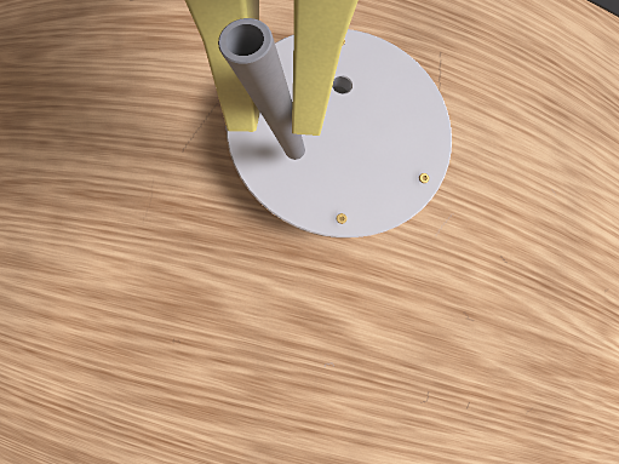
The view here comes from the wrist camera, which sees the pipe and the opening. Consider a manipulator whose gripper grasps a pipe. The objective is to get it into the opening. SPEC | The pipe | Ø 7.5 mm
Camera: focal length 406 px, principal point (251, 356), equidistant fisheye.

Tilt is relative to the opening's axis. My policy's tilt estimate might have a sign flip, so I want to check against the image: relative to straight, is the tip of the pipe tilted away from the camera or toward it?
The tip is tilted away from the camera.

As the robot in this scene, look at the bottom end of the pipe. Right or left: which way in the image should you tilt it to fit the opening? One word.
left

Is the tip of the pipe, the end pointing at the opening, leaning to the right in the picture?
Yes

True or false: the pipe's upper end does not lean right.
true

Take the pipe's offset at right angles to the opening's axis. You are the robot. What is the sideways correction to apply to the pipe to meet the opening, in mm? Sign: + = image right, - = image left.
+13.5 mm

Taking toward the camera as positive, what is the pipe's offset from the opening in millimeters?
34.0 mm

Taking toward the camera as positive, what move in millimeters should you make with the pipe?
-34.0 mm

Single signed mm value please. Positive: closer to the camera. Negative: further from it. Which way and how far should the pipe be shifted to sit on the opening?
-34.0
